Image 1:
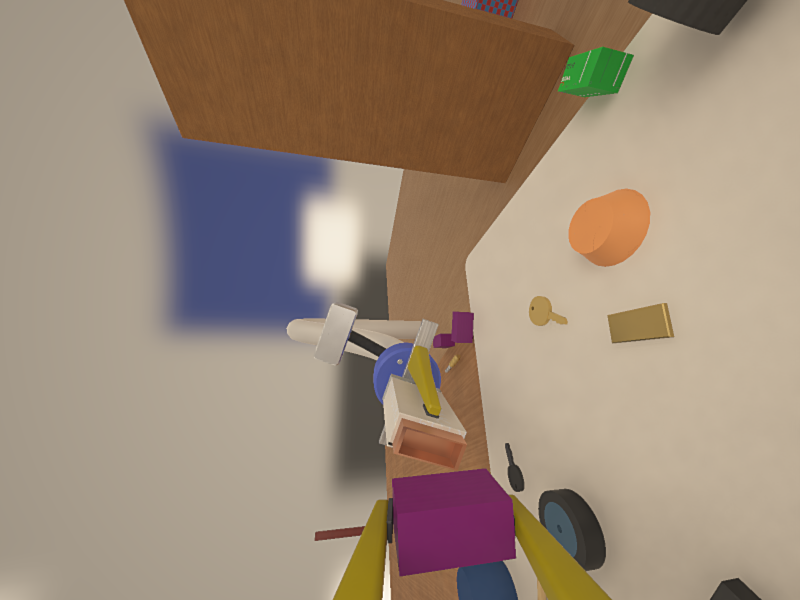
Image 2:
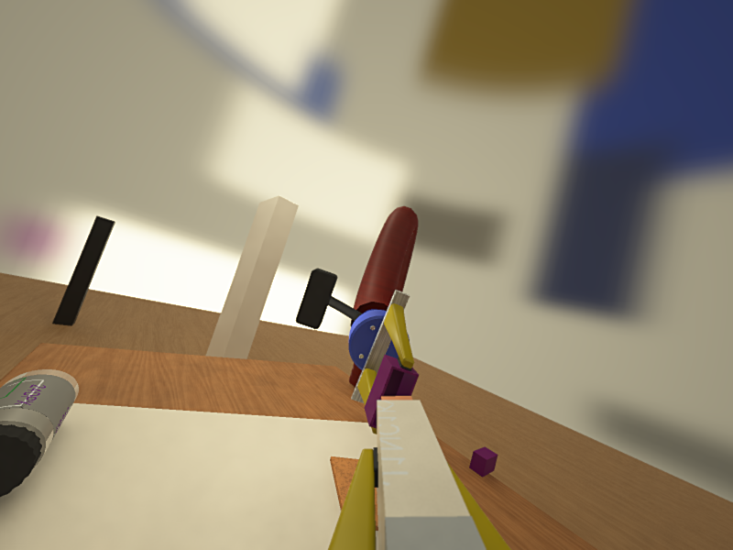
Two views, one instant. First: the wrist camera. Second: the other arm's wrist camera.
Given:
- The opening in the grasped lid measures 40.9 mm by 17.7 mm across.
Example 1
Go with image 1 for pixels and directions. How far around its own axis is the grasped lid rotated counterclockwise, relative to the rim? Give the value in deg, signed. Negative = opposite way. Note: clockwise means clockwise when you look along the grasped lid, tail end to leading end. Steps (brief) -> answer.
Across its leading end, its midline runs from (392, 502) to (487, 491)
Matched to the rim, that would run from (395, 484) to (485, 509)
So it's rolled about 21° counterclockwise
Answer: 21
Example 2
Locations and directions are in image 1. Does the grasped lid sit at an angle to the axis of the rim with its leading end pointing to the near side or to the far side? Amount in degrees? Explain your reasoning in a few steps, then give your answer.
If it were straight, the grasped lid would be seen about 40° from end-on
It's seen about 32° from end-on
Its tail end leans 40 - 32 = 8° to the near side, so its leading end points to the far side
Answer: Far side, 8°
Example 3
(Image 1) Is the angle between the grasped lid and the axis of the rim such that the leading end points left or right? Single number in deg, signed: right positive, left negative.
-4
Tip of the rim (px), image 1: (430, 448)
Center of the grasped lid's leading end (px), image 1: (440, 497)
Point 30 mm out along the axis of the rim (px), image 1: (443, 484)
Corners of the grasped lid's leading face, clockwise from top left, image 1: (391, 478), (485, 467), (488, 515), (393, 527)
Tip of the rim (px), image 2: (396, 432)
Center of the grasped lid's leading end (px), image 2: (394, 400)
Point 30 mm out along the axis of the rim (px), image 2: (391, 406)
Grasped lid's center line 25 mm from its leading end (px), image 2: (386, 385)
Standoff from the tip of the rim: 35.0 mm
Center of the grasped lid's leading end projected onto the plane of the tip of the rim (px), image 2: (400, 429)
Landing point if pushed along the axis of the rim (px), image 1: (426, 452)
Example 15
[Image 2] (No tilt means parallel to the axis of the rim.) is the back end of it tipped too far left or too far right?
left
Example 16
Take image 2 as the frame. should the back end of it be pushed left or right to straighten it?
right
